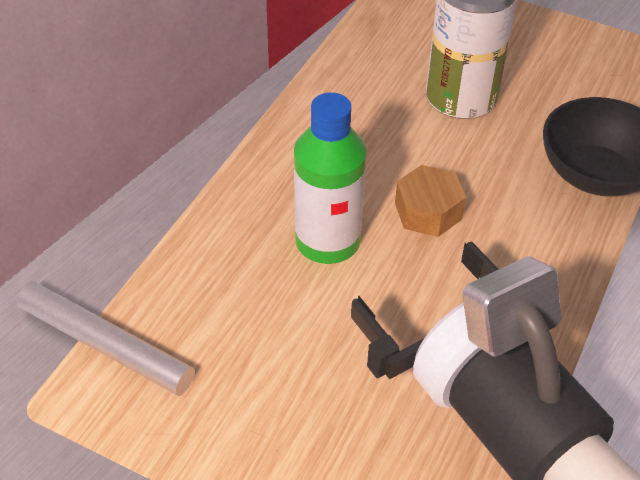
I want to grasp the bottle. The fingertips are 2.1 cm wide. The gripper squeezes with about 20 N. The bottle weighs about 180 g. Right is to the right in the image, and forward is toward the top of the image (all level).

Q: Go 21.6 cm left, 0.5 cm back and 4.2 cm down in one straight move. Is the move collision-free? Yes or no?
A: No
